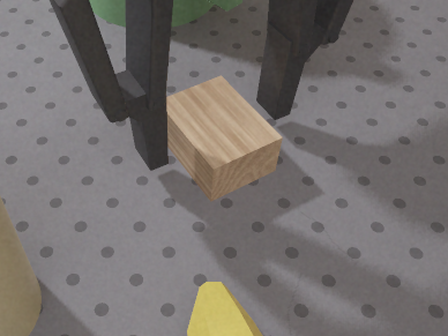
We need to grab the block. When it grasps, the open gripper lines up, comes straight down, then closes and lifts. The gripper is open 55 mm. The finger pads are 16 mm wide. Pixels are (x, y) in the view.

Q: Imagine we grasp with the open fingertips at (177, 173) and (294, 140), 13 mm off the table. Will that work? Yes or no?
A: Yes
